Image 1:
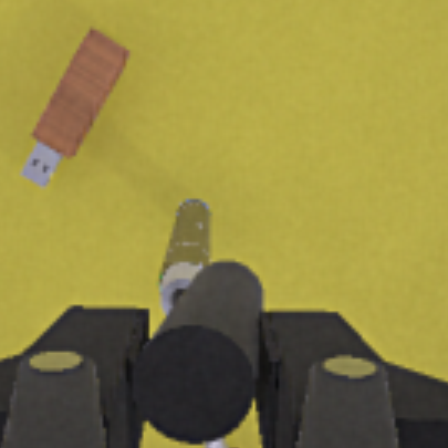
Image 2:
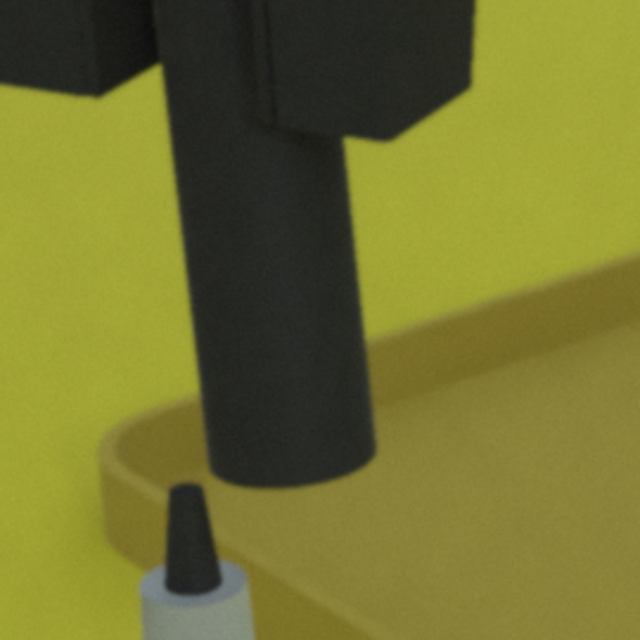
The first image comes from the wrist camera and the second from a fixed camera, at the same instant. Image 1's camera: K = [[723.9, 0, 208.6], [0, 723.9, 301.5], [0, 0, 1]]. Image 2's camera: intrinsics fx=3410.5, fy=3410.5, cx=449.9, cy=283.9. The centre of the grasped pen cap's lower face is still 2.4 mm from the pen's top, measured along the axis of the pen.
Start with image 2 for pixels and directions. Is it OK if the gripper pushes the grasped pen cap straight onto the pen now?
Not yet. Tilt the grasped pen cap's tail end 2° right and 6° towards the camera, pivoting on its leading end. Move the grasped pen cap 0.0082 m left and 0.0016 m away from the camera. Then push it straight on.
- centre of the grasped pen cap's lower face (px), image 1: (226, 297)
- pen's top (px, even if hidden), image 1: (181, 311)
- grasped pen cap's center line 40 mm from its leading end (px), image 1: (201, 362)
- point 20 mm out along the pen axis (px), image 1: (175, 349)
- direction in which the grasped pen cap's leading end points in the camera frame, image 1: [0.09, -0.19, 0.98]
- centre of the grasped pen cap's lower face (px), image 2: (293, 461)
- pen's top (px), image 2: (186, 490)
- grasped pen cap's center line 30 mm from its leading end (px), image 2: (249, 70)
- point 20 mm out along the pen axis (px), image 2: (166, 242)
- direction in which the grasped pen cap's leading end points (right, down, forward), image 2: [0.09, 0.96, 0.27]
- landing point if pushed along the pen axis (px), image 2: (295, 490)
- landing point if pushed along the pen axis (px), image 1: (226, 293)
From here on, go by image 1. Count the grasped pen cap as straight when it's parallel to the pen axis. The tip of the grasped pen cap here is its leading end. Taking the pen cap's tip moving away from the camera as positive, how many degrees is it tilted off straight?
4°
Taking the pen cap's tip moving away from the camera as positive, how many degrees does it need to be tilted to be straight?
-4°
